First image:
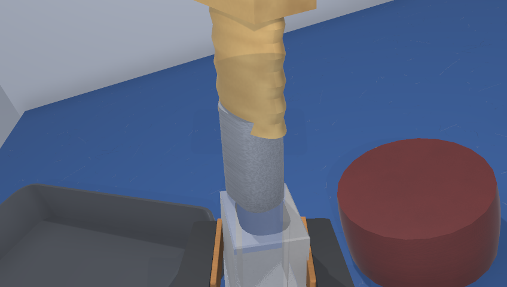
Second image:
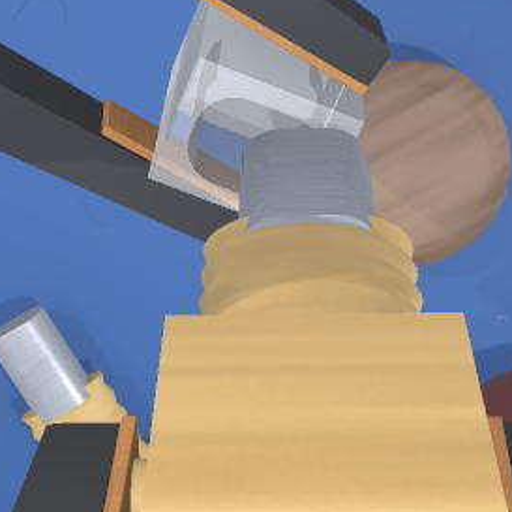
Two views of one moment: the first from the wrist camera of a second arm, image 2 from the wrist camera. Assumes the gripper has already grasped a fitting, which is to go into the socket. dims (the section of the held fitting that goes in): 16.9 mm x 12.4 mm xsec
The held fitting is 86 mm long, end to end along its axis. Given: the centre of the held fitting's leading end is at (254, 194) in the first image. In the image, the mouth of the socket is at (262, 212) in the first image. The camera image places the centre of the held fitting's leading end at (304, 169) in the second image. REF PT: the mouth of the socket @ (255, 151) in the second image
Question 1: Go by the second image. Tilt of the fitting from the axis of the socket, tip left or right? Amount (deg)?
Left, 1 degree
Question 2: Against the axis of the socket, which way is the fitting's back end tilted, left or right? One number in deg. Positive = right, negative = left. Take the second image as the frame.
1
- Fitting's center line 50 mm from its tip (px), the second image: (314, 369)
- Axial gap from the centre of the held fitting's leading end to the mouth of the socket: 0.0008 m
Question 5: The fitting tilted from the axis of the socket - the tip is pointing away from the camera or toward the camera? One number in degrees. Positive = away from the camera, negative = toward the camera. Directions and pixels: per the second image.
2
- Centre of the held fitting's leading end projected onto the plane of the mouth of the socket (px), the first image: (254, 196)
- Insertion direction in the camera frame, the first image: [0.01, 0.85, 0.52]
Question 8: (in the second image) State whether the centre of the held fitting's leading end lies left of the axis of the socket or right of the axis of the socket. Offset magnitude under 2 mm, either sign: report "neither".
Right
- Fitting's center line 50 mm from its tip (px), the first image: (244, 10)
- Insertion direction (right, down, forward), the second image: [0.01, -0.46, 0.89]
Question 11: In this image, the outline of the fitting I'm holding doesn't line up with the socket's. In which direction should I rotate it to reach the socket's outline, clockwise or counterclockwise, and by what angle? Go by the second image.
Clockwise, 23°.
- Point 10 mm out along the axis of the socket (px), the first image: (262, 180)
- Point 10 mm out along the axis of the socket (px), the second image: (252, 185)
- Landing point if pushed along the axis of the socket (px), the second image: (304, 167)
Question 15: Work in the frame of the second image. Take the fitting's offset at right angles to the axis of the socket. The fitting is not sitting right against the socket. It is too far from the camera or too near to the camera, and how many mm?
Too far from the camera, by 1.8 mm.
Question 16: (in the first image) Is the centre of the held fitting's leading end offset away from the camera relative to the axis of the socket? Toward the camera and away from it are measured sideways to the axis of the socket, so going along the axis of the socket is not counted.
Yes
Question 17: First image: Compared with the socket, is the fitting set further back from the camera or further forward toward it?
Further back
